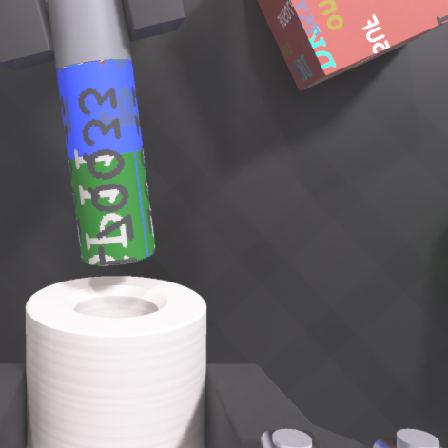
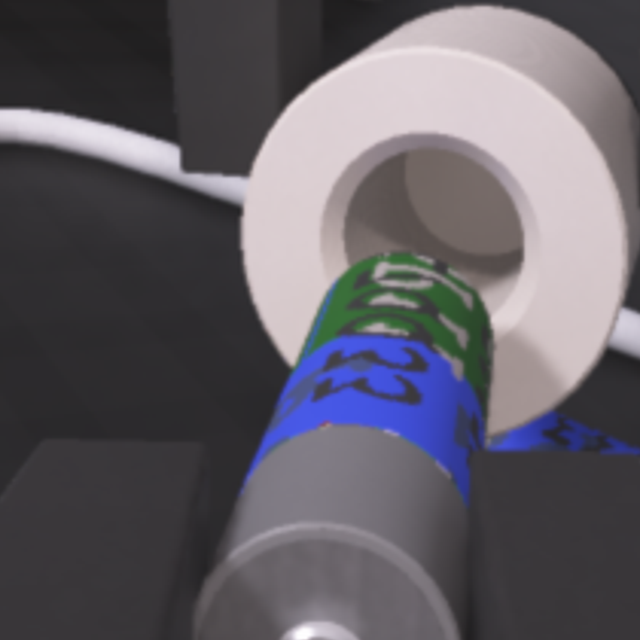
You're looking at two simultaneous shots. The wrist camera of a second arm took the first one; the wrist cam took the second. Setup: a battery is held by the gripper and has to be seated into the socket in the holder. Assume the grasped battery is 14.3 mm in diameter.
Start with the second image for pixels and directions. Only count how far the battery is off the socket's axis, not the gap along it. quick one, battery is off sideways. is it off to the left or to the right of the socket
to the left

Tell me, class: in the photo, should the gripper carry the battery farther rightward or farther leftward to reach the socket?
It should carry it farther rightward.

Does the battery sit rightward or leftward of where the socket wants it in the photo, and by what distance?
Leftward, 1 mm

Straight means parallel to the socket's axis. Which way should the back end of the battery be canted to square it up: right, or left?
It should be canted left.

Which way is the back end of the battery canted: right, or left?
It's canted right.

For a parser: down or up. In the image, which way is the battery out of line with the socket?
down
